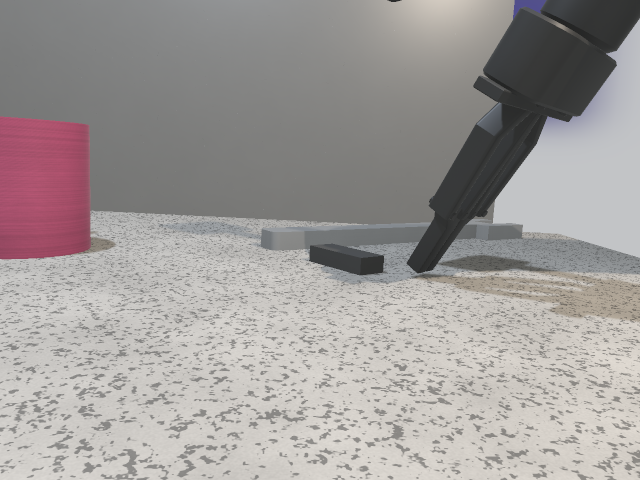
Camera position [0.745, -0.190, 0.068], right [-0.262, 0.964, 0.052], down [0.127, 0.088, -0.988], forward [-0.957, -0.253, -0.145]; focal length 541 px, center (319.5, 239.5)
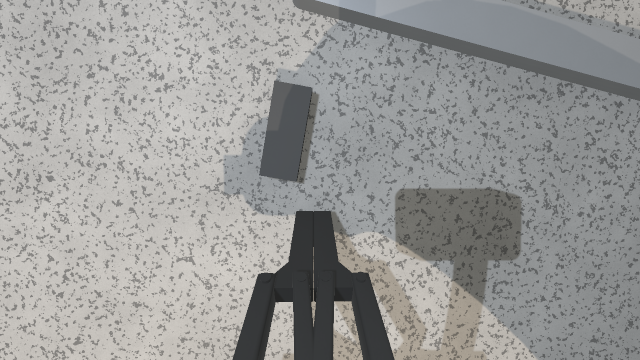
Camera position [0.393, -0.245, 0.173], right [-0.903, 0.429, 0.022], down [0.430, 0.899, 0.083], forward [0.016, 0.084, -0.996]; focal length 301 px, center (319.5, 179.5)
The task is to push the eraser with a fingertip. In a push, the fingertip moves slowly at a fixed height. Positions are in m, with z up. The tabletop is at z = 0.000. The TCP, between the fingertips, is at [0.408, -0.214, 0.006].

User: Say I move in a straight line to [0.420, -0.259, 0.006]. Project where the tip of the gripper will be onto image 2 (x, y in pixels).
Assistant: [258, 153]

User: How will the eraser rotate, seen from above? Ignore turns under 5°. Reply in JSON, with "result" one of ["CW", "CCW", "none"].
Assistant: {"result": "CW"}
